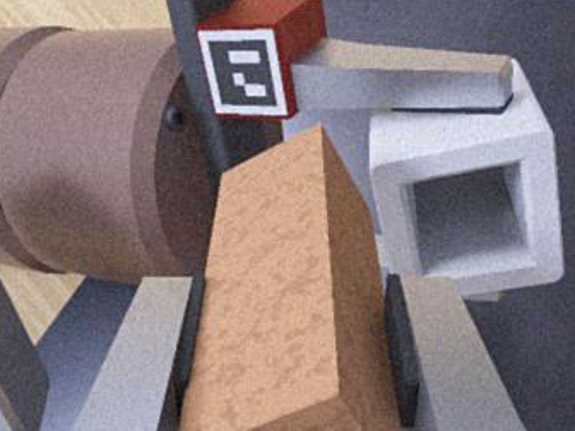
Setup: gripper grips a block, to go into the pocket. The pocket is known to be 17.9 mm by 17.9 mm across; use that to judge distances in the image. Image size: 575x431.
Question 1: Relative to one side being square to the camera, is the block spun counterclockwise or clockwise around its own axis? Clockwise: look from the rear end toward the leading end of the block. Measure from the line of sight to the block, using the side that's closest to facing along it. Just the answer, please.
Counterclockwise
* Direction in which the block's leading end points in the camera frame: [0.05, -0.59, 0.80]

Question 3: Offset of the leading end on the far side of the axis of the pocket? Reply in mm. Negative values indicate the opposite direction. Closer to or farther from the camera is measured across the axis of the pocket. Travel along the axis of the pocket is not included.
-12.2

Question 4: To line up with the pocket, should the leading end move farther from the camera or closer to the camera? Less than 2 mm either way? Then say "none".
Farther

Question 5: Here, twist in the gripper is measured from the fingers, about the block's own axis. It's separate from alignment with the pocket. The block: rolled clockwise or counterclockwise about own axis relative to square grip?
Counterclockwise
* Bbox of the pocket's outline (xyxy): [404, 164, 531, 279]
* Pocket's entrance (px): (469, 224)

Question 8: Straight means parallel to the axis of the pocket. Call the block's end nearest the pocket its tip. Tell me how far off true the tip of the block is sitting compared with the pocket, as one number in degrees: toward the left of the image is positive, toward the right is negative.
5°

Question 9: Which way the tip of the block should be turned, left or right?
It should be turned to the right.

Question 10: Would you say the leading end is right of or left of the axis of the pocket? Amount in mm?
Left, 26.4 mm

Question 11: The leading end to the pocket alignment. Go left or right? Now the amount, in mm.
Right, 26.4 mm

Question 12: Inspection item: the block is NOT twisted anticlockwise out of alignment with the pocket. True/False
False

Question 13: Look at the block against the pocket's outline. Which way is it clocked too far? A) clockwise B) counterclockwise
B
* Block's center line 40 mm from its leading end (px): (298, 365)
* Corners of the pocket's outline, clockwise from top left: (404, 186), (521, 164), (531, 261), (422, 279)
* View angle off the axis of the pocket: 29°
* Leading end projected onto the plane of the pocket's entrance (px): (302, 165)

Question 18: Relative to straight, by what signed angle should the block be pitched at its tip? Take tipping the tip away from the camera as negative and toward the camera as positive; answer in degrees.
-2°

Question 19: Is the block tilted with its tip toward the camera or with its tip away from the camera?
It's tilted 2° with its tip toward the camera.
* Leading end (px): (297, 192)
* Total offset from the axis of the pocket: 29.0 mm
